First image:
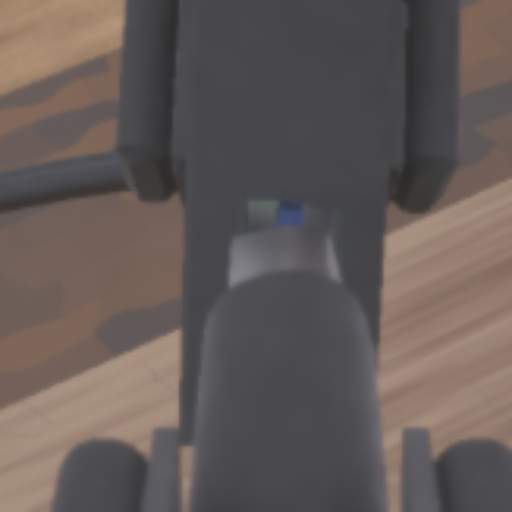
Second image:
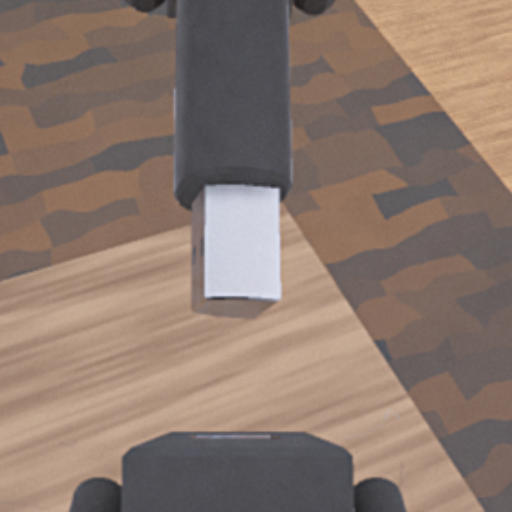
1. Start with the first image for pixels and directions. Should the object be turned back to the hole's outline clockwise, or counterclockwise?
clockwise
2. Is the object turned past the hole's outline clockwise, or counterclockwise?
counterclockwise
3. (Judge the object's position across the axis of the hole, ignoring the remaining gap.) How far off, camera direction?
2.4 mm too close to the camera.
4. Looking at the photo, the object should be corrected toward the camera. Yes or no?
No
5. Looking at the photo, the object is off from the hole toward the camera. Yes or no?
Yes
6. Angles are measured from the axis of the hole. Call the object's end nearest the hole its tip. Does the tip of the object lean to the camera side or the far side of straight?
It leans to the camera side, by 8°.
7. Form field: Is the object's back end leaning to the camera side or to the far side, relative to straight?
The back end leans 8° to the far side.
